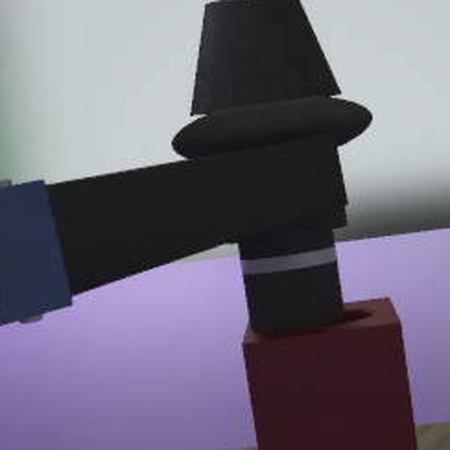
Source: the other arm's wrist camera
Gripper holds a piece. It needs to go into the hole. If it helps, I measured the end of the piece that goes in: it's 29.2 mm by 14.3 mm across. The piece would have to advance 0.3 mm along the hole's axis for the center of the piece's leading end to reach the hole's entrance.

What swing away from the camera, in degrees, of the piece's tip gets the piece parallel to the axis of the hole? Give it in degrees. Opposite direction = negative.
1

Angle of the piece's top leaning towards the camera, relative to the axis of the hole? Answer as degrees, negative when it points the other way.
-1

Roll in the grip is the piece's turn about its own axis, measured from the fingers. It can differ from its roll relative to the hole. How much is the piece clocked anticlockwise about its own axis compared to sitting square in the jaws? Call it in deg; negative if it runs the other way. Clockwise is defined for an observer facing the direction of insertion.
-28

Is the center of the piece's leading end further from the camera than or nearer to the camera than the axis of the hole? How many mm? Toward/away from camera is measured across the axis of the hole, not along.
Hard to tell from this view: somewhere between 13 mm nearer and 2 mm nearer. A closer look or another angle would help.

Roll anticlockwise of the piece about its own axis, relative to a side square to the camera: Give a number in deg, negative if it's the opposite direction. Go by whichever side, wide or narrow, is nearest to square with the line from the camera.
2
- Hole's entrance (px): [322, 319]
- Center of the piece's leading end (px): [298, 324]
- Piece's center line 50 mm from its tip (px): [274, 163]
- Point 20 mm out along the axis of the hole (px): [313, 256]
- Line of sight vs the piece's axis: 78 deg
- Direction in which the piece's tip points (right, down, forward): [0.14, 0.99, 0.09]
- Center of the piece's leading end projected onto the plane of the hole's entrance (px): [298, 325]
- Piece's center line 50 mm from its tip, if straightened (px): [274, 163]
